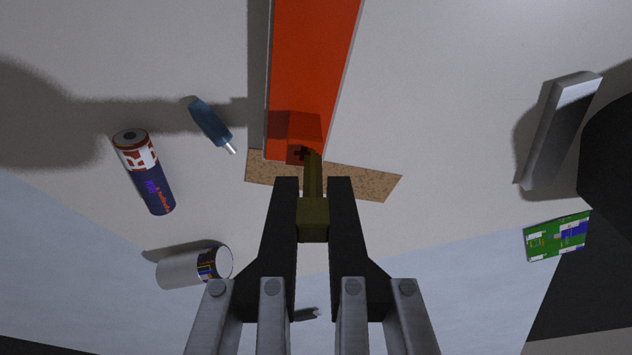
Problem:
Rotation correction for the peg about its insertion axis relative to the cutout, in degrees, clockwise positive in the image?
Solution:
+9.7
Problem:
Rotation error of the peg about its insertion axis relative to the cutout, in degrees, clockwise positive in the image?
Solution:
-9.7
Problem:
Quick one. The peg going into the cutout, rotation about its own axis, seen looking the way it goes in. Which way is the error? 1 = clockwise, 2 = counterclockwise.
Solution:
2
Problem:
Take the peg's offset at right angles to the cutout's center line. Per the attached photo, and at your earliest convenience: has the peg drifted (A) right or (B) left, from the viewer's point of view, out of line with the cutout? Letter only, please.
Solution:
A
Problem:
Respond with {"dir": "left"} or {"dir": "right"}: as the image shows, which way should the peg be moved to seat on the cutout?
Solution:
{"dir": "left"}
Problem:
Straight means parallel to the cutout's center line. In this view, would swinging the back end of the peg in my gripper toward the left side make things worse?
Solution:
Yes
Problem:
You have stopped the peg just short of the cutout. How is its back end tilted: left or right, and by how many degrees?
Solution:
Left, 2.1°
